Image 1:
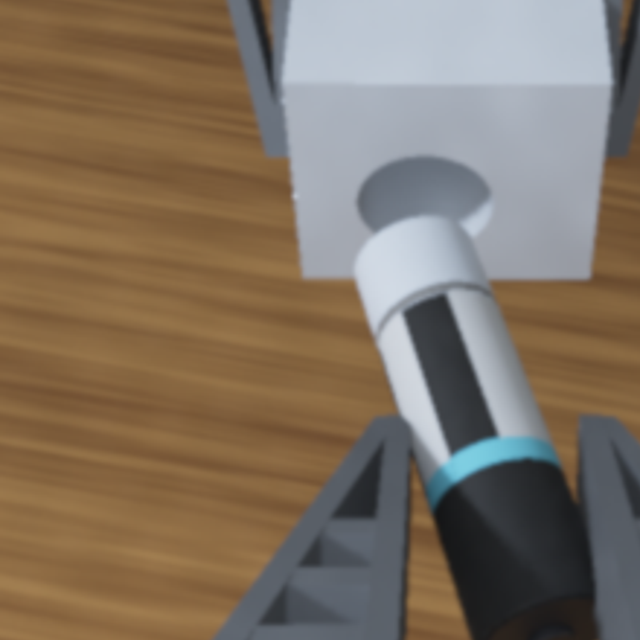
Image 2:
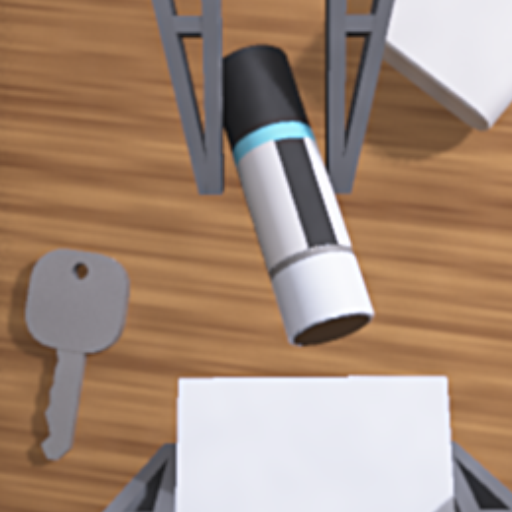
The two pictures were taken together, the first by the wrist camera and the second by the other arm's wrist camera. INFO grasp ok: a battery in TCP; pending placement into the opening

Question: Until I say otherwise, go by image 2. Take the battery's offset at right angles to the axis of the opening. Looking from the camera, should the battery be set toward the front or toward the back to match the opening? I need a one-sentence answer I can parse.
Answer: It should be set toward the back.
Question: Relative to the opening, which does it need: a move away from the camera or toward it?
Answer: away
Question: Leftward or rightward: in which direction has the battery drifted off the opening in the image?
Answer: Rightward
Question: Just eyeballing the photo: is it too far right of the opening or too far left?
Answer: It's too far right.
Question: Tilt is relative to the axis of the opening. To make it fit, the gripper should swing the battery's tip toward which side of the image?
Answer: Left
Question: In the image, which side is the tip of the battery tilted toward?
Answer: Right
